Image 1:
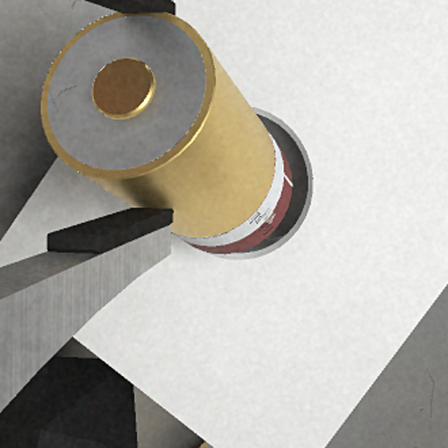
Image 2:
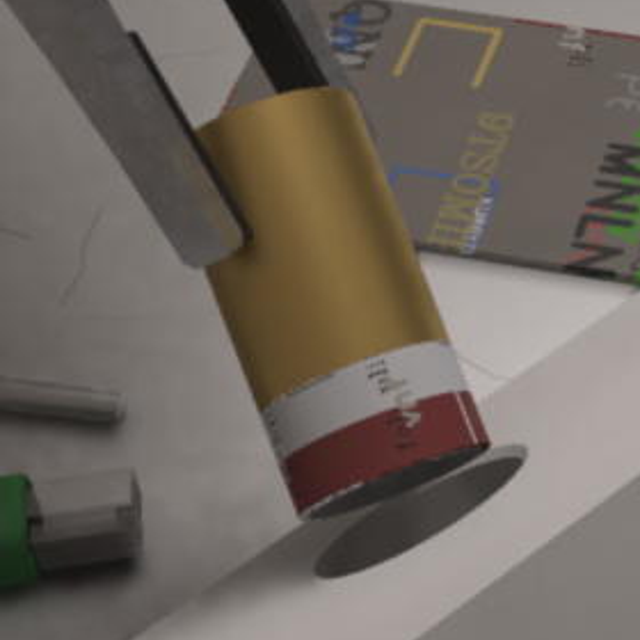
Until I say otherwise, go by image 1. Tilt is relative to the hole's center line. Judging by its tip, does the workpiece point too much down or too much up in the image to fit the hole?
down

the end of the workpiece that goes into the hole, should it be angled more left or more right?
left

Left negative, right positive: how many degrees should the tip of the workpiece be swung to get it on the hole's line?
-3°

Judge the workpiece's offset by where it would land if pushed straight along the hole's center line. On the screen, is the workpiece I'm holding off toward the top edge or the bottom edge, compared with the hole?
bottom

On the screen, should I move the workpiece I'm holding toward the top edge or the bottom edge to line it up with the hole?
top
